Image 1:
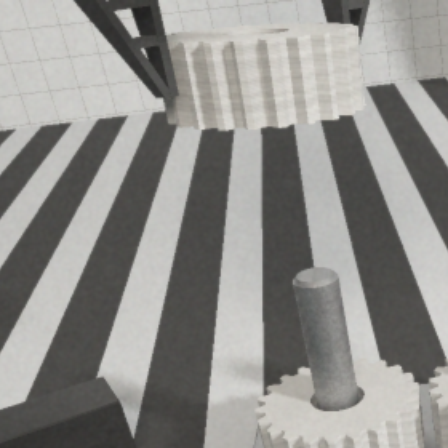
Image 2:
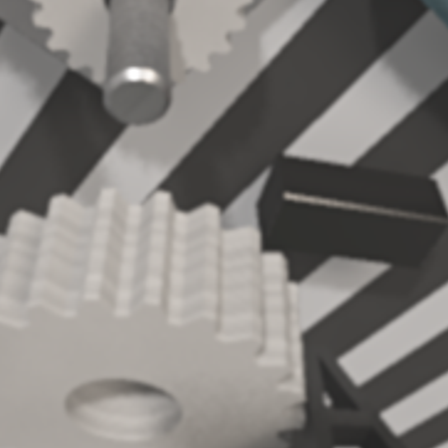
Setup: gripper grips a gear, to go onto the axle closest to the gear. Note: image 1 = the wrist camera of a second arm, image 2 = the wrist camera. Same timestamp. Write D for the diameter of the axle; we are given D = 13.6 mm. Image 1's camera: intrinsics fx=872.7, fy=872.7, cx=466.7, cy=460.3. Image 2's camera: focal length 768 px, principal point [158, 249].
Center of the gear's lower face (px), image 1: [267, 112]
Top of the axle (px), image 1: [314, 274]
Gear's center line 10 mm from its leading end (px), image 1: [261, 72]
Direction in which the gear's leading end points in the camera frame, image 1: [0.04, 0.86, 0.51]
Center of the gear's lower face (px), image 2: [135, 305]
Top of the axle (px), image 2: [137, 102]
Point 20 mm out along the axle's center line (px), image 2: [136, 168]
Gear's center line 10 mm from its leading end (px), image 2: [129, 356]
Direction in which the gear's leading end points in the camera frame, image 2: [0.07, -0.74, 0.67]
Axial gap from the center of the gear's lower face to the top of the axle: 45.0 mm
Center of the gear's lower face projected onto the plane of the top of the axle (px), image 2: [138, 135]
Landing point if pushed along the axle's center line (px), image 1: [298, 268]
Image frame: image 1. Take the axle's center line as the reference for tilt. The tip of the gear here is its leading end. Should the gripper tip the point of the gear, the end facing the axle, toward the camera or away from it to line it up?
Away from it
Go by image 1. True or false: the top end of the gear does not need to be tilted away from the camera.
True
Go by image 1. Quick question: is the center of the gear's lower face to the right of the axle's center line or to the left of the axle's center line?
Left
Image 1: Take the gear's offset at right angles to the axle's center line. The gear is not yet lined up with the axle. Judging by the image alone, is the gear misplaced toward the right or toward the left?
Toward the left
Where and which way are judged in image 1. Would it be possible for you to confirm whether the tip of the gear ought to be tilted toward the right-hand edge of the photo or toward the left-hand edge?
It ought to be tilted toward the right-hand edge.
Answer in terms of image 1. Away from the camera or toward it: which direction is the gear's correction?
Toward the camera.
